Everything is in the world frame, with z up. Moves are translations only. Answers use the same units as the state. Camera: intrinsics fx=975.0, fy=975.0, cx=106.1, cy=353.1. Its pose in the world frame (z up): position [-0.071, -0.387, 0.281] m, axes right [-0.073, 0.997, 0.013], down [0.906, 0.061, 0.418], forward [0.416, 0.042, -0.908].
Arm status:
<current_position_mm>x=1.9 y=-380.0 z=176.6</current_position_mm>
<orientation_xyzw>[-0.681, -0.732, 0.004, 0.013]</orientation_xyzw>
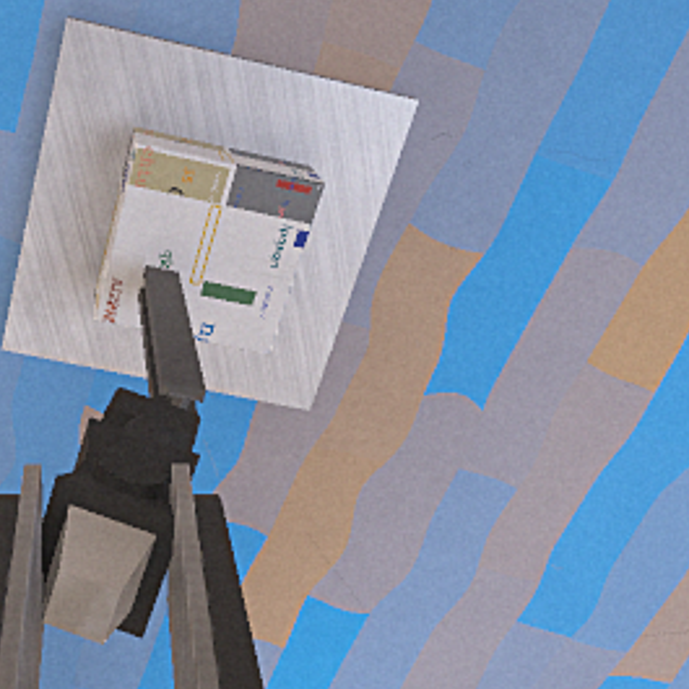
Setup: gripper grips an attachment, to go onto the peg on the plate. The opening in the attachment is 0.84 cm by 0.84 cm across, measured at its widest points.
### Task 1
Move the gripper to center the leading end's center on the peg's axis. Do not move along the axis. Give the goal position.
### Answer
x=2.6 y=-373.6 z=176.6

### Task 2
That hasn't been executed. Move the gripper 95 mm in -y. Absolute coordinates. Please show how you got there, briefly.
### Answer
Now at x=1.9 y=-380.0 z=176.6
Move by x=0.0 y=-95.0 z=0.0
x: 1.9 + 0.0 = 1.9
y: -380.0 - 95.0 = -475.0
z: 176.6 + 0.0 = 176.6
So: x=1.9 y=-475.0 z=176.6
